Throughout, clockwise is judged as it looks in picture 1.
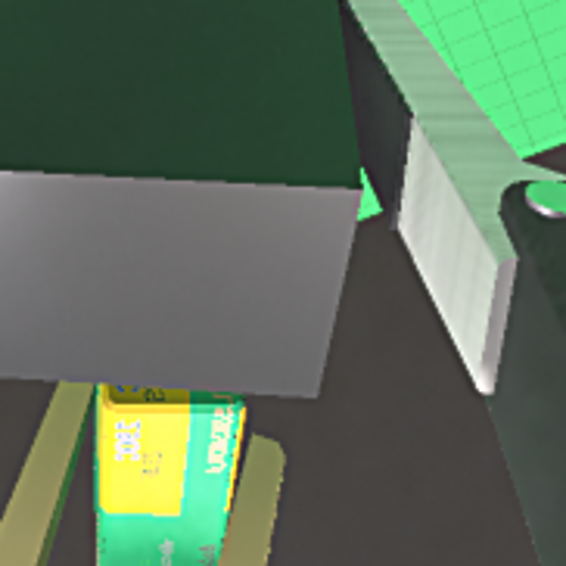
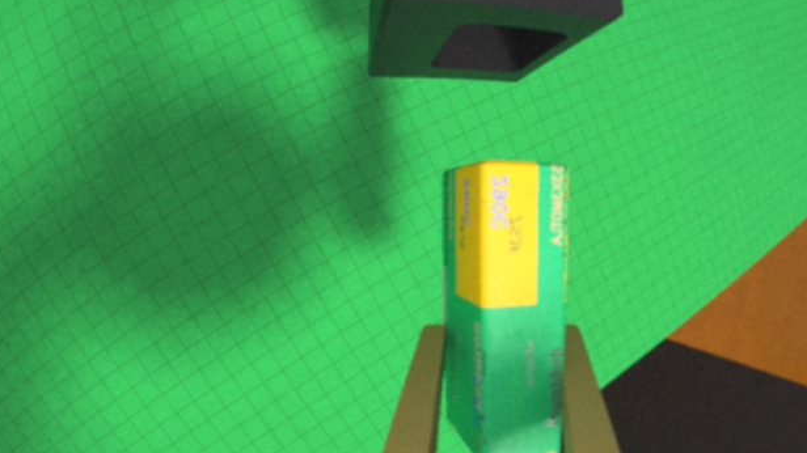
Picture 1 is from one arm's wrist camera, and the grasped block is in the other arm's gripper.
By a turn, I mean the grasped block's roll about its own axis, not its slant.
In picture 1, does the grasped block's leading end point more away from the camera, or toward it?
toward

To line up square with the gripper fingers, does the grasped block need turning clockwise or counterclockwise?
clockwise
